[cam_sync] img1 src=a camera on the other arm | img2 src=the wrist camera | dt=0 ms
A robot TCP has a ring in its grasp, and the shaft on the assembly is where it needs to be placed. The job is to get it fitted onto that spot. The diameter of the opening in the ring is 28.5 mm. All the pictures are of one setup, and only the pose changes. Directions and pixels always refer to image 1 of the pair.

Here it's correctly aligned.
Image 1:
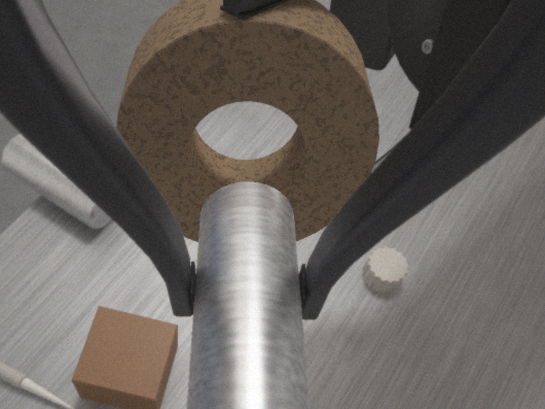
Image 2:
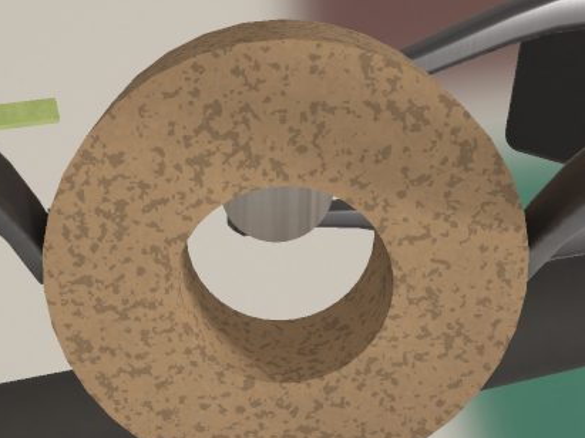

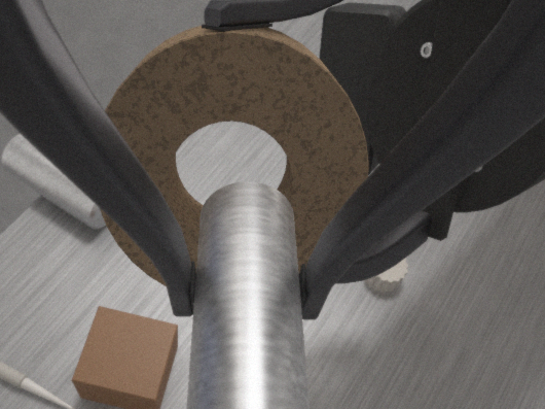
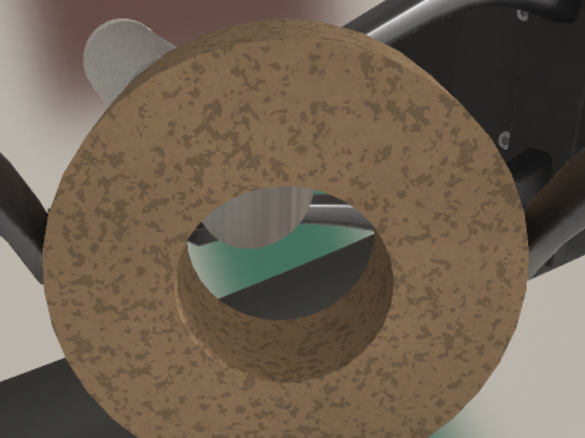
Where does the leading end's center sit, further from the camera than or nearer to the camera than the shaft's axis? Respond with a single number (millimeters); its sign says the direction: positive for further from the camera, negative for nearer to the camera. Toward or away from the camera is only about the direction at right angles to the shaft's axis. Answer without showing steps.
0

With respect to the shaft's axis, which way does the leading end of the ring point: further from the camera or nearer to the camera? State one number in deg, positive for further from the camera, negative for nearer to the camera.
-18

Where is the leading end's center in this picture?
x=230, y=185

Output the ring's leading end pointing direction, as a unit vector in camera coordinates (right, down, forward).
[-0.01, 0.56, -0.83]

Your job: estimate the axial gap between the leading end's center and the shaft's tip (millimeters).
12 mm
